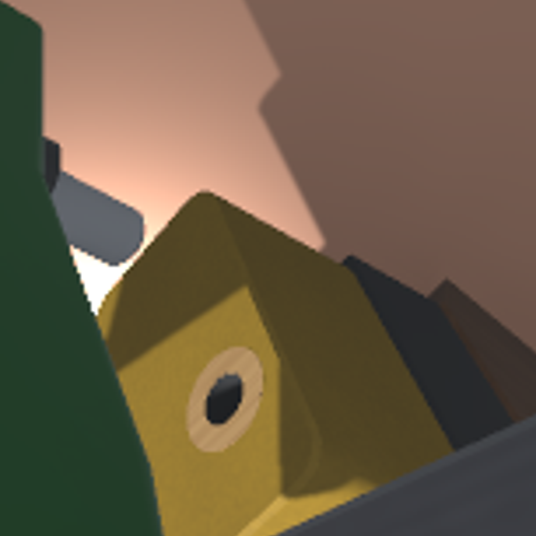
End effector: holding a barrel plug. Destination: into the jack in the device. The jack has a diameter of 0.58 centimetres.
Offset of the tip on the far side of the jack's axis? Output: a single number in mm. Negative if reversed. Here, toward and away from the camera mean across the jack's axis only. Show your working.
Tip at [131, 241], jack at [224, 398]
Gap along the axis ≈ 21.7 mm
Pushed straight in, it lands at [309, 334]
Its miss has a component of 48.2 px to the near side
Scale that way ≈ 6.25 px/mm
Offset = 48.2 / 6.25 = 7.7 mm
Final answer: -7.7
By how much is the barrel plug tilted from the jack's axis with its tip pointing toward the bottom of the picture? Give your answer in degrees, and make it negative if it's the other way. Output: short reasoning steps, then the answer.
Tip at [131, 241]
10 mm back along its center line: [39, 194]
If it were straight, that would be at [40, 194]
The difference has a component of 0.5 px toward the bottom of the picture
At about 11.65 px/mm, that's 0.5 / 11.65 = 0.0 mm
Its back end leans asin(0.0 / 10) = 0° that way
Final answer: 0
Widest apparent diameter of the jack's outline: 57 px
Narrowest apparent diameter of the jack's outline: 34 px
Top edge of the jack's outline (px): [236, 373]
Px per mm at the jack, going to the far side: 5.9
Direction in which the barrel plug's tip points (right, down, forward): [0.83, 0.41, 0.37]
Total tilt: 0 degrees
